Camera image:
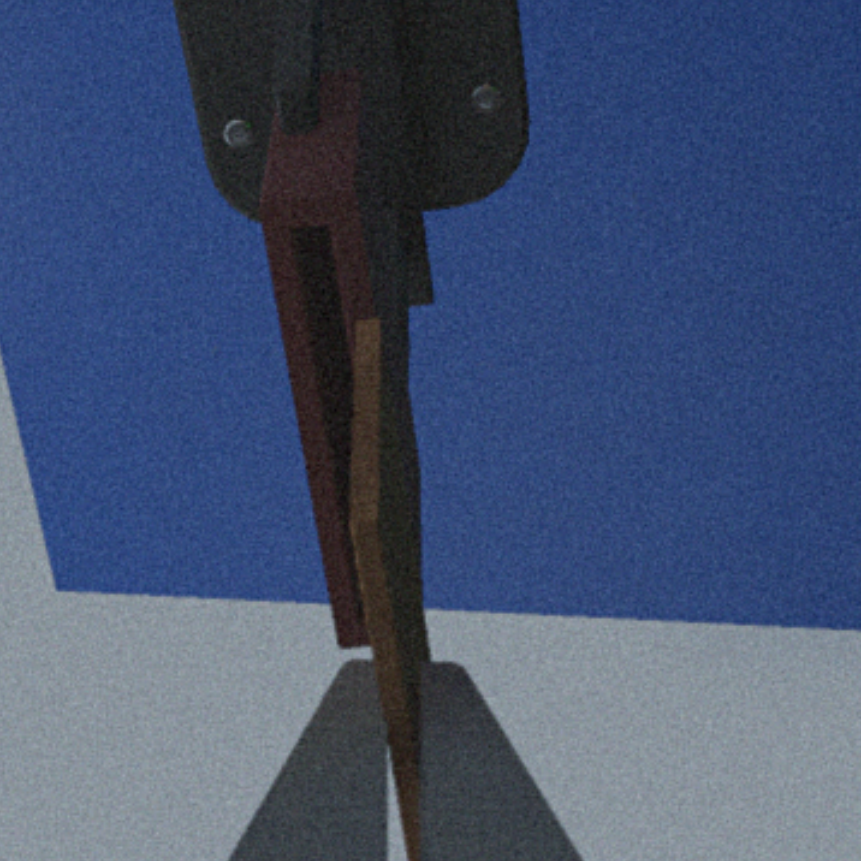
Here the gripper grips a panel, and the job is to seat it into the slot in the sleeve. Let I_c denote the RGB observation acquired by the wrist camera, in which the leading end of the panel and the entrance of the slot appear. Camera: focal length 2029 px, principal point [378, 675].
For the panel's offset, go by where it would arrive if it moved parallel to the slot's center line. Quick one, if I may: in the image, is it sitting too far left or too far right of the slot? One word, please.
right
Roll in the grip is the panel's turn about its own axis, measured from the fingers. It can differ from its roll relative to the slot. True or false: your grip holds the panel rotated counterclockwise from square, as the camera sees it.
True
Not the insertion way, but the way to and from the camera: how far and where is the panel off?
2 mm too far from the camera
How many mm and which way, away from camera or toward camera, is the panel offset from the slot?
2 mm away from the camera.
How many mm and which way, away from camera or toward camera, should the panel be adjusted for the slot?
2 mm toward the camera.
